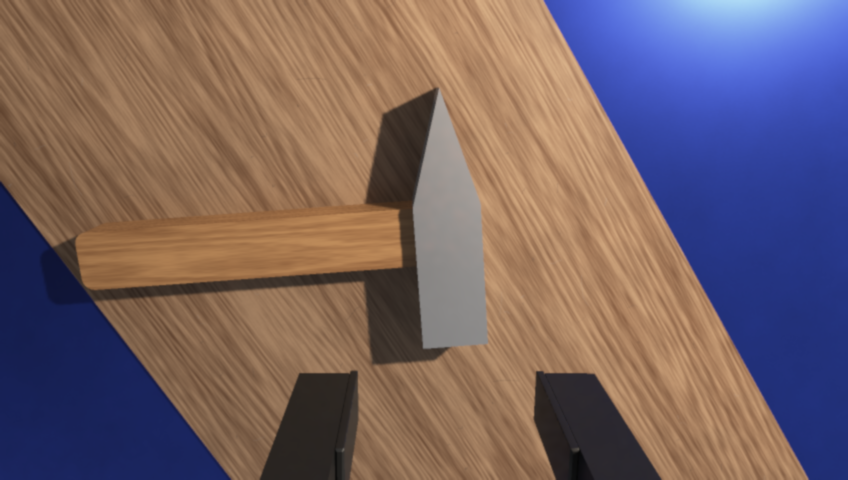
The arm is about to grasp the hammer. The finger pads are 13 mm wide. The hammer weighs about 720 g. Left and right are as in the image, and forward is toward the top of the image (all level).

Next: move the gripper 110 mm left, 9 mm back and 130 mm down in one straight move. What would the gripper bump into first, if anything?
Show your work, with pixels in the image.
Path of the gripper's tip: (446, 395) to (176, 284)
Height above the table: 175 mm to 45 mm
Nothing is in the way.
Answer: Nothing
